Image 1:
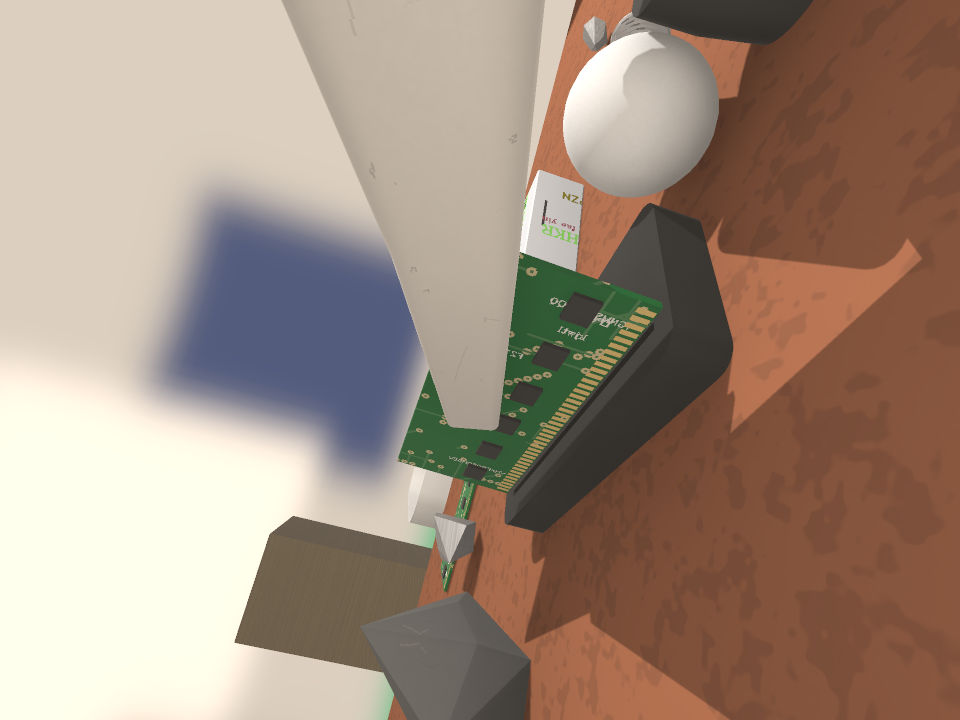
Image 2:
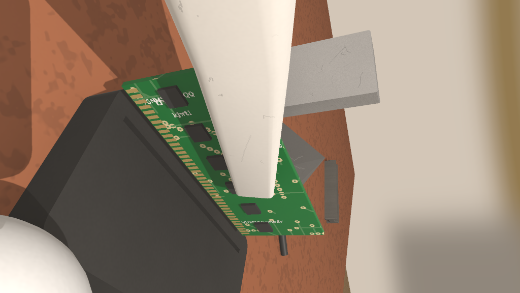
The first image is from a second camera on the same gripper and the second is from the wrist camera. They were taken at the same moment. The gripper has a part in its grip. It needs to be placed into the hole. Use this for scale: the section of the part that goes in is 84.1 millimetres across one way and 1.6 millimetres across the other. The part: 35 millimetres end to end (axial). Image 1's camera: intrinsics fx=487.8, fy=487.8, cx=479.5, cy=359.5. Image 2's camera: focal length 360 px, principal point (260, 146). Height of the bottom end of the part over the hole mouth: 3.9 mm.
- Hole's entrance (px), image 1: (565, 430)
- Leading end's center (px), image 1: (564, 423)
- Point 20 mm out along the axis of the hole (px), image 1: (492, 410)
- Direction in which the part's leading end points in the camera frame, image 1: [0.95, 0.31, 0.11]
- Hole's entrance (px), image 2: (195, 200)
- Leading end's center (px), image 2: (196, 176)
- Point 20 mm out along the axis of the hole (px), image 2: (246, 196)
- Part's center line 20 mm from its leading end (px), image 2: (249, 172)
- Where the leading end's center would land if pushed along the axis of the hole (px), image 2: (186, 177)
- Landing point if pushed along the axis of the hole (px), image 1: (579, 427)
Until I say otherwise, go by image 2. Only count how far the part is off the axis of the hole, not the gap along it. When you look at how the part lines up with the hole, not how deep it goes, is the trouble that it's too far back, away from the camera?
No
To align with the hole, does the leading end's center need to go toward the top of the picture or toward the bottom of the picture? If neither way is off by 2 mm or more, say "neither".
Down
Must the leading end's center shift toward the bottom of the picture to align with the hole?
Yes
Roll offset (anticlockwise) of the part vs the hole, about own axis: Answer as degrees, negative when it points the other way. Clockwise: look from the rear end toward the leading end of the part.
0
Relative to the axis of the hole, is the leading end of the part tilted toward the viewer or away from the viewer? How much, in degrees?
2° away
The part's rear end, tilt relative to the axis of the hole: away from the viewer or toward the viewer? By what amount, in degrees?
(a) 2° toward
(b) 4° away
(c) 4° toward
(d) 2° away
a
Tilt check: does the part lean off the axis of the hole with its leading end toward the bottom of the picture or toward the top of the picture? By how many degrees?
1° up
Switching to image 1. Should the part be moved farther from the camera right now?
Yes
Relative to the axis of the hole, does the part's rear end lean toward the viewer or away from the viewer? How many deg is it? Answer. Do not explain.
1° away
